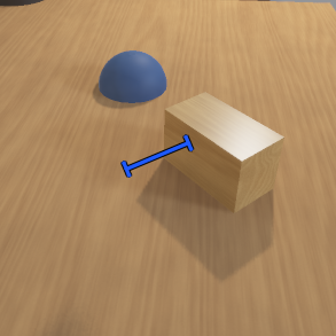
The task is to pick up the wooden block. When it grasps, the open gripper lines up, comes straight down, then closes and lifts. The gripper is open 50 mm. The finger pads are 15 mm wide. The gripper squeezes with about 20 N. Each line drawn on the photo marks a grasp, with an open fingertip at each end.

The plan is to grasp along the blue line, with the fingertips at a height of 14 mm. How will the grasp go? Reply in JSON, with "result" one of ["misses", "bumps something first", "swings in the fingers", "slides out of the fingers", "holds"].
{"result": "bumps something first"}
